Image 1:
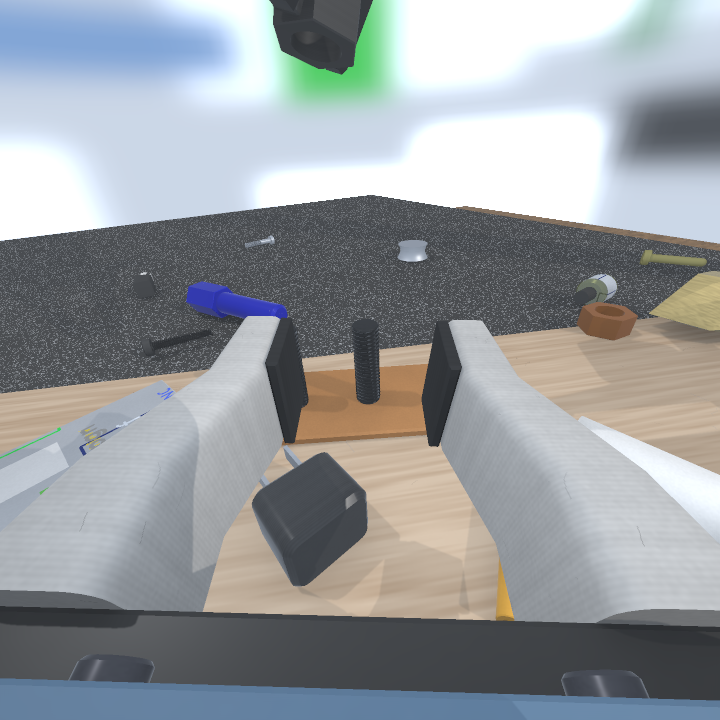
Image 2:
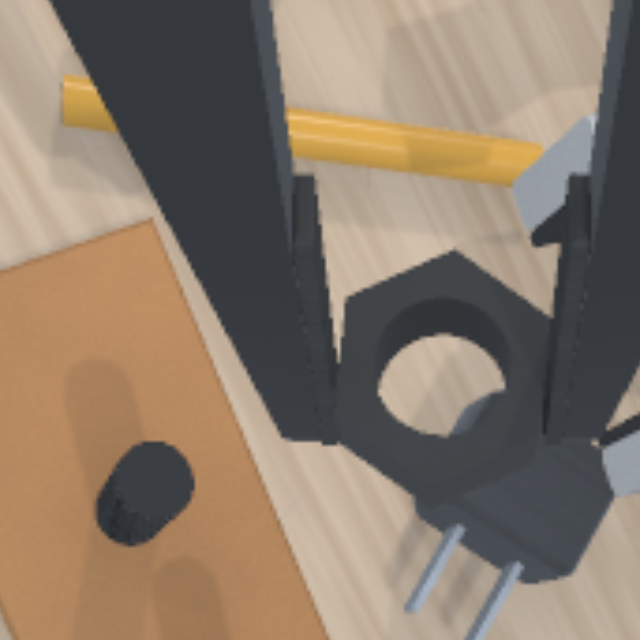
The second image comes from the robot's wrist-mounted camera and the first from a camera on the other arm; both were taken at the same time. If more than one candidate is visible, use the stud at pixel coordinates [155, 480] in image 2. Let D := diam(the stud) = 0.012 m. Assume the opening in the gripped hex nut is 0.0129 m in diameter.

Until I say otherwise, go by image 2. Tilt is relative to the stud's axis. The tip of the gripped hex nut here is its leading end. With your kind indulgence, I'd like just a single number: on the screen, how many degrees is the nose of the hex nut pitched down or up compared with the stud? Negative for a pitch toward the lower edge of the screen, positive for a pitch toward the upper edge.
-6°

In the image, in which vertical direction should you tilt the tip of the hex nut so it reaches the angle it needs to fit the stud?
Up

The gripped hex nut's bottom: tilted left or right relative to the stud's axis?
Right

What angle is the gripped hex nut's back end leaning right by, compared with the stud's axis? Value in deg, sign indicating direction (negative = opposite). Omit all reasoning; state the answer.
-17

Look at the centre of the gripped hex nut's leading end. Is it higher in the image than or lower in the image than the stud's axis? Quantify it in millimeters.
2.6 mm lower

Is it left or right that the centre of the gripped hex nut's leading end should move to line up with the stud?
Left
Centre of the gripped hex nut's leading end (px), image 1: (316, 47)
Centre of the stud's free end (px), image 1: (365, 324)
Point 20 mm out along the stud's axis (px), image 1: (363, 279)
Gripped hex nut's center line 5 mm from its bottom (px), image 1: (318, 22)
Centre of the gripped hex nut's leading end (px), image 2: (442, 399)
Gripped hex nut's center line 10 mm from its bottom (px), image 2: (442, 367)
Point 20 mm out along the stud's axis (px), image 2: (172, 460)
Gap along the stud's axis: 85.4 mm
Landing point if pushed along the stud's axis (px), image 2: (278, 503)
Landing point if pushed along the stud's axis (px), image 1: (342, 344)

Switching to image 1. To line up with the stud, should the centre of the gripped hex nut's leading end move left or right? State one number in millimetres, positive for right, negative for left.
9.6
